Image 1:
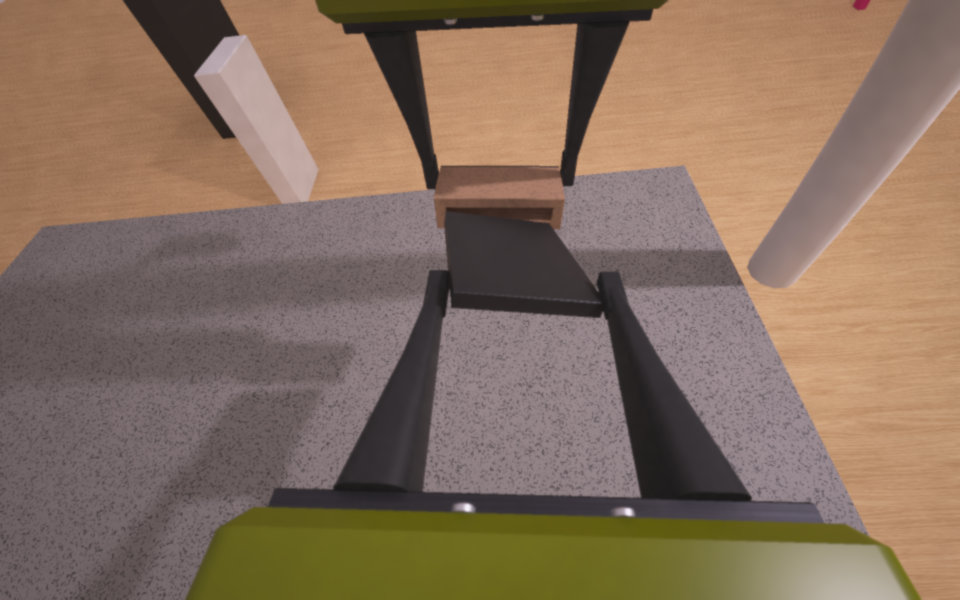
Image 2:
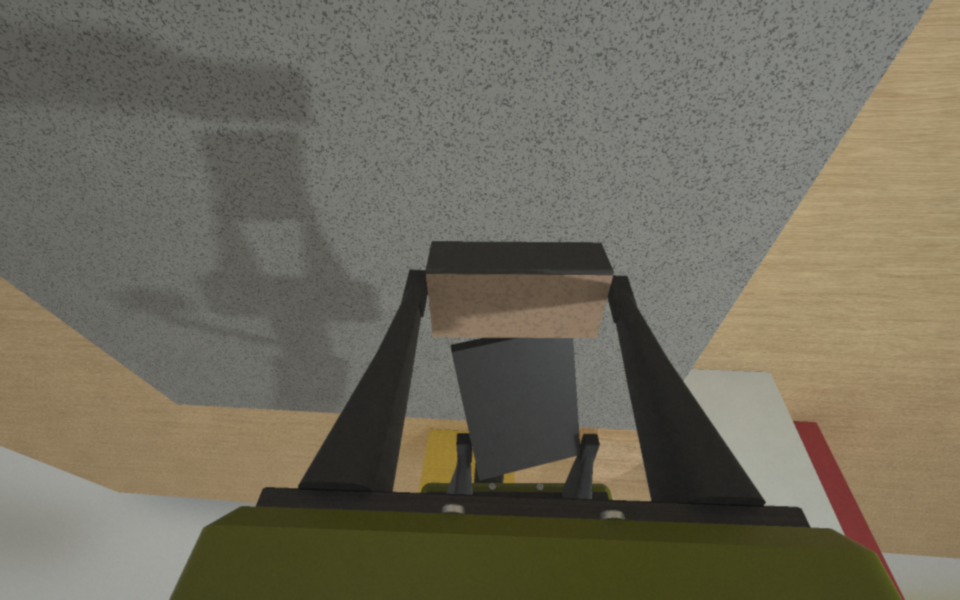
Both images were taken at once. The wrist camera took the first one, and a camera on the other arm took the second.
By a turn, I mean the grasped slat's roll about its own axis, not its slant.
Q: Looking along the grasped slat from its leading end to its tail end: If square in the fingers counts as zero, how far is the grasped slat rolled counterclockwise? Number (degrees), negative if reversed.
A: +10
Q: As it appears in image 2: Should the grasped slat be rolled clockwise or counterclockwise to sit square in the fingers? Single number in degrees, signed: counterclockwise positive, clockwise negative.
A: -10
